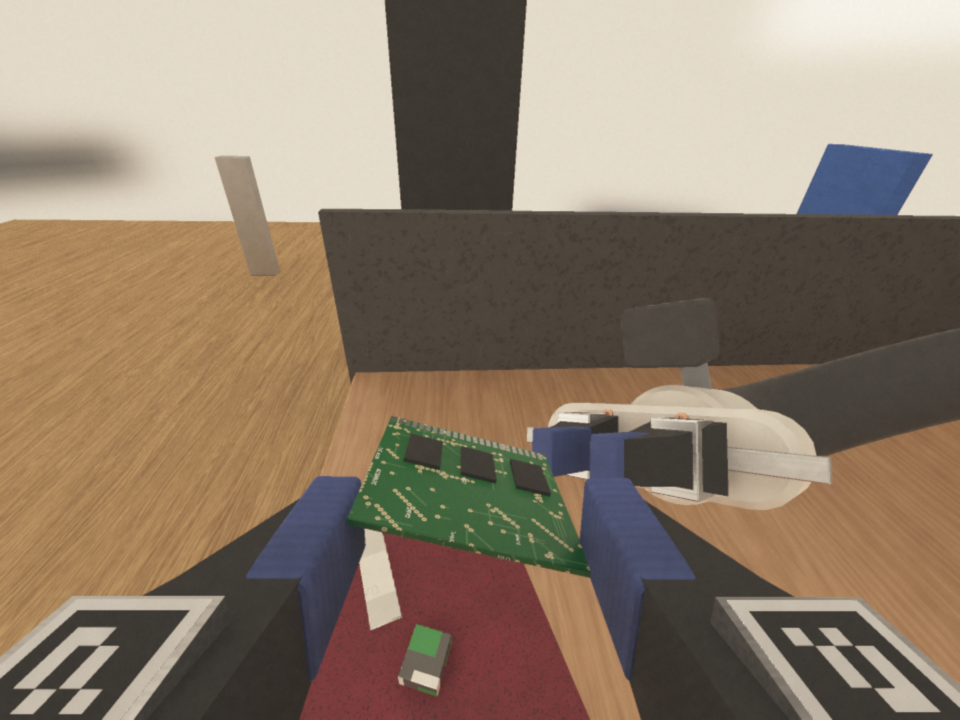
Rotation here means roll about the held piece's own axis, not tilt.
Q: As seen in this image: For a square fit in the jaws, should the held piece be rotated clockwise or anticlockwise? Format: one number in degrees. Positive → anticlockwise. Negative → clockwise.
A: 16
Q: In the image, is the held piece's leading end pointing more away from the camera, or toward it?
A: away
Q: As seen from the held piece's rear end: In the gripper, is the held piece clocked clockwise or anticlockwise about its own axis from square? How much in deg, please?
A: 16° clockwise
